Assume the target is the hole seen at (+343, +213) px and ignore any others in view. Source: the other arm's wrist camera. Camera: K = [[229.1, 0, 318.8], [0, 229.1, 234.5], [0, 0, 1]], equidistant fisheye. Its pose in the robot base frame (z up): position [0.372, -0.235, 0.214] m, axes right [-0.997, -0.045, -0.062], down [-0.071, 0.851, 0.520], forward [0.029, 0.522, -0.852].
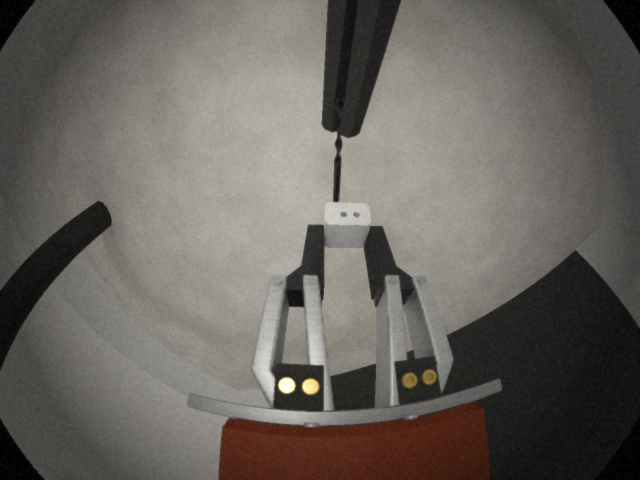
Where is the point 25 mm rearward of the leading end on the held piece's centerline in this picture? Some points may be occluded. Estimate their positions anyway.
(337, 160)
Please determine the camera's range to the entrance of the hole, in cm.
12.1 cm
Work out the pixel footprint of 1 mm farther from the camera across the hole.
1.4
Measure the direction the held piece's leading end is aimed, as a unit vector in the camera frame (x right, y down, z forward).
[0.02, 0.60, 0.80]
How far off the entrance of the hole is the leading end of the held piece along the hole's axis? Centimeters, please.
0.68 cm
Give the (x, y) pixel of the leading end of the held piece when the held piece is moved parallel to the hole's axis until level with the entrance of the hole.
(335, 209)
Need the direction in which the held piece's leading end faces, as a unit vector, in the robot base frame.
[-0.04, 0.93, -0.37]
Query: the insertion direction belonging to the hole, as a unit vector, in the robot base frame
[0.00, 0.92, -0.39]
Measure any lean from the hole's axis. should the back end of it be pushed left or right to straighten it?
right
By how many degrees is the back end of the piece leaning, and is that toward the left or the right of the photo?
2.2°, toward the left.
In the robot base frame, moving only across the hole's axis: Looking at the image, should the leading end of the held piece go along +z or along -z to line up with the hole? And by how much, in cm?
0.25 cm +z
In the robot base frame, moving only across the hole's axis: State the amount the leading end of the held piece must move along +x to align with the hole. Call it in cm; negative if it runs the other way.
-0.47
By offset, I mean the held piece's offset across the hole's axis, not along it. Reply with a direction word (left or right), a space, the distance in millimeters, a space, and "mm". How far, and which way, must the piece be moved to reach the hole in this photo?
right 4.9 mm
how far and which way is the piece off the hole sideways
4.9 mm left
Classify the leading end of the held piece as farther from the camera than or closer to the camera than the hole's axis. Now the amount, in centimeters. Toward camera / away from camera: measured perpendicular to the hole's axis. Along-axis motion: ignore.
0.24 cm farther
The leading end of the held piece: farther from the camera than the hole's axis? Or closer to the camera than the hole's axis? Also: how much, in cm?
0.24 cm farther
